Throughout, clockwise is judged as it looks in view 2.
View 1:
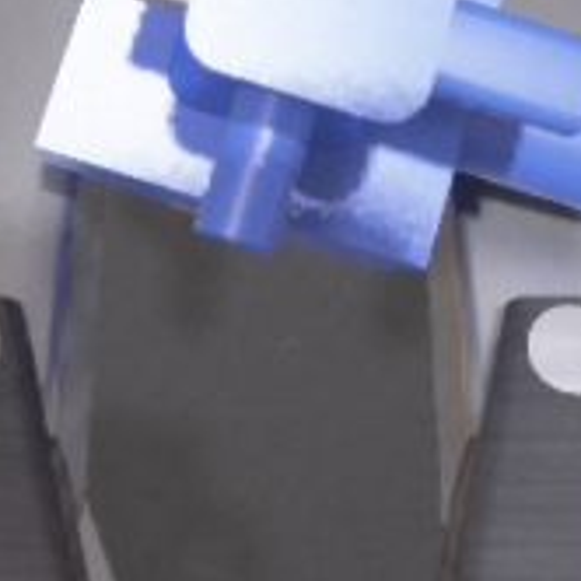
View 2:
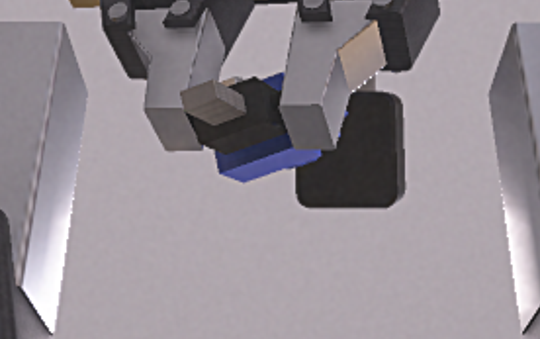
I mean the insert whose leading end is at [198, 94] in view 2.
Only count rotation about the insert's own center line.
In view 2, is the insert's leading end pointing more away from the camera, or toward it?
Toward
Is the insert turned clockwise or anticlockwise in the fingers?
Anticlockwise
